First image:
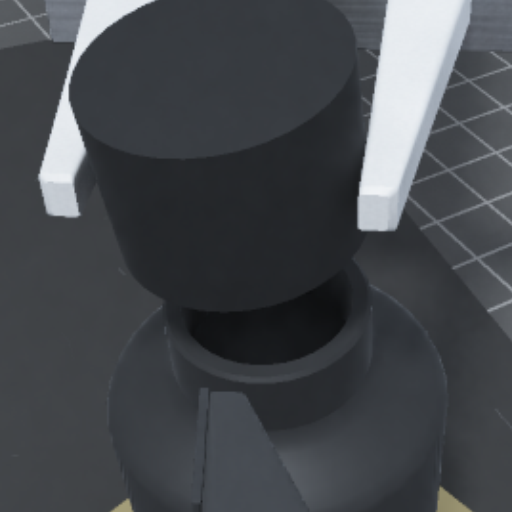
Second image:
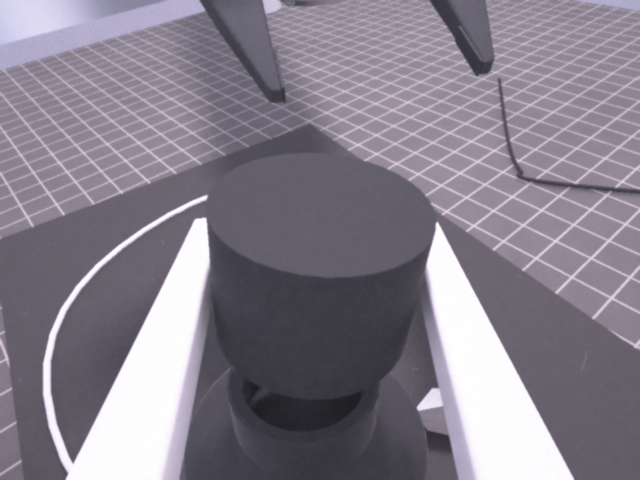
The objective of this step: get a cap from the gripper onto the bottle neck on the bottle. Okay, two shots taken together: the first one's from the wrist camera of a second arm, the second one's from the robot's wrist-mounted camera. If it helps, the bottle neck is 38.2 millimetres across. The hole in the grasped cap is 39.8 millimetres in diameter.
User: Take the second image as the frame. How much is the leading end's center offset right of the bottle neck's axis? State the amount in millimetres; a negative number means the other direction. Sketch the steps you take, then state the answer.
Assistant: Leading end at [311, 318], bottle neck at [303, 374]
Gap along the axis ≈ 19.4 mm
Pushed straight on, it lands at [313, 373]
Its miss has a component of 9.3 px right
Scale that way ≈ 3.99 px/mm
Offset = 9.3 / 3.99 = 2.3 mm
Answer: 2.3

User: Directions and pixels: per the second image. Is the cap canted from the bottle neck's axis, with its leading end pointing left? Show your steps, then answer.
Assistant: Leading end at [311, 318]
30 mm back along its center line: [322, 205]
If it were straight, that would be at [309, 205]
The difference has a component of 12.9 px right
At about 5.31 px/mm, that's 12.9 / 5.31 = 2.4 mm
Its tail end leans asin(2.4 / 30) = 5° that way, so its leading end points left
Answer: Yes

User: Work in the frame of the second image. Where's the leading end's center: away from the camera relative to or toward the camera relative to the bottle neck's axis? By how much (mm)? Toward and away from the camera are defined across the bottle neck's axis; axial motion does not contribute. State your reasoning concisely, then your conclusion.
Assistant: The second image: leading end at [311, 318], bottle neck at [303, 374]
The first image: leading end at [244, 219], bottle neck at [266, 298]
Let g be the gap along the axis, d the offset away from the second image's camera, and s the offset to the right in the second image
s ≈ 2.3 mm
In the second image it looks 12.0 mm out along the axis: 0.61 g + 0.79 d - 0.01 s = 12.0
In the first image it looks 13.6 mm out along the axis: 0.69 g - 0.72 d + 0.13 s = 13.6
Solving: g = 19.5 mm, d = 0.2 mm
Answer: 0.2 mm away

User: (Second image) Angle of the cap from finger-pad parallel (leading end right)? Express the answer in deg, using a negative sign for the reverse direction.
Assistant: -5
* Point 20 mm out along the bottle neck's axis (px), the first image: [258, 216]
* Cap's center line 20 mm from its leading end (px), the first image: [223, 122]
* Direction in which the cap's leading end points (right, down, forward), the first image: [0.16, 0.62, 0.77]
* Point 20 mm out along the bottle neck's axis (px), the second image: [301, 317]
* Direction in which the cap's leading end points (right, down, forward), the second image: [-0.08, 0.81, 0.59]
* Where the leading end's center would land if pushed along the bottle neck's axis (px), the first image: [253, 298]

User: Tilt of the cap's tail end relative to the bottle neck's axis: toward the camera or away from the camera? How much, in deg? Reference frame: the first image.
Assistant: 1° away
